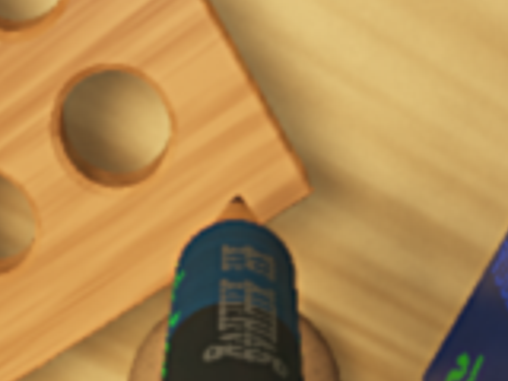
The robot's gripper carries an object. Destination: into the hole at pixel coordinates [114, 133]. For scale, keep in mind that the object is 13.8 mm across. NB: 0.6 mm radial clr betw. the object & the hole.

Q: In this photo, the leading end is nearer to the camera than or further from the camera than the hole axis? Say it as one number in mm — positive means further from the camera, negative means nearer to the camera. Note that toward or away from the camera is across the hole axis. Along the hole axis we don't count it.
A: 3.5
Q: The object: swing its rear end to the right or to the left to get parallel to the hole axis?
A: Right
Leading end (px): [237, 200]
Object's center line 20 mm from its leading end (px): [236, 259]
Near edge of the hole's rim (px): [116, 72]
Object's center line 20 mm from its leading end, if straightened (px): [241, 258]
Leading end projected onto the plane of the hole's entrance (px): [236, 172]
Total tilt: 2°
